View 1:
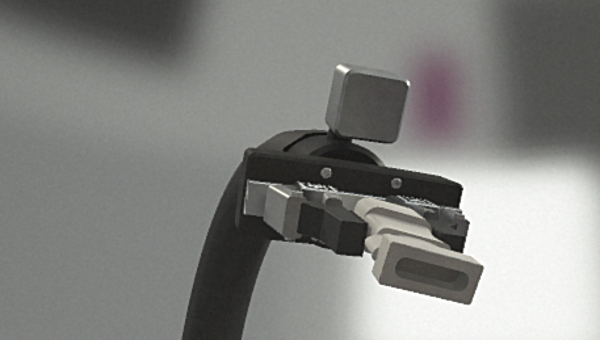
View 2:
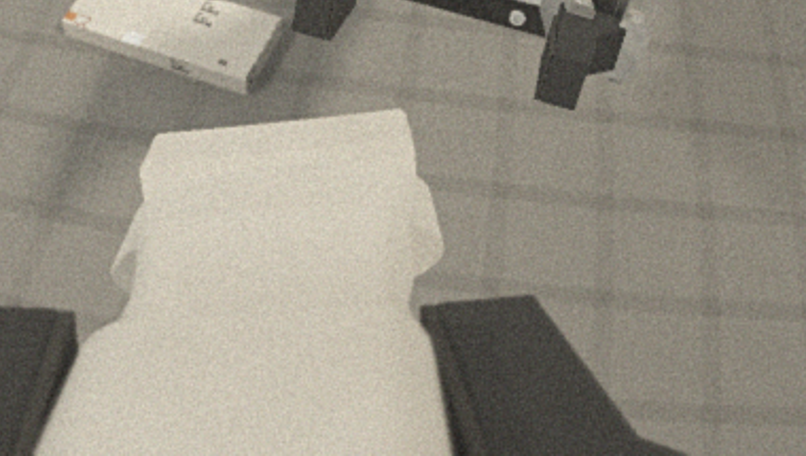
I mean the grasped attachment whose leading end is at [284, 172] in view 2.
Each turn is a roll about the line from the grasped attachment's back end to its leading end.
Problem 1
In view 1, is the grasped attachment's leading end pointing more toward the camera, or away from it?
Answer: toward
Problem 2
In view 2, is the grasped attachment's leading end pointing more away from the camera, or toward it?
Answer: away
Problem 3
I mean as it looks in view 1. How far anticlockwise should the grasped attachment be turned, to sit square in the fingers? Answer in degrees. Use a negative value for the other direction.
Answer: 7
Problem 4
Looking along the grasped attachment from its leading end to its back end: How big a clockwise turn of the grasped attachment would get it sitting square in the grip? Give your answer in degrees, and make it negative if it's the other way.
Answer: -7
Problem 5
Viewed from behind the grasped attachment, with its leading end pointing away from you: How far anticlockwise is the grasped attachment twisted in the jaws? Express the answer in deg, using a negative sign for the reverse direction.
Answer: 7
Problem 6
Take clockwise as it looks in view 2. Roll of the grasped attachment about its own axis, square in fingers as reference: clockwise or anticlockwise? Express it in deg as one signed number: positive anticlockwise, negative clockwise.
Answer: 7
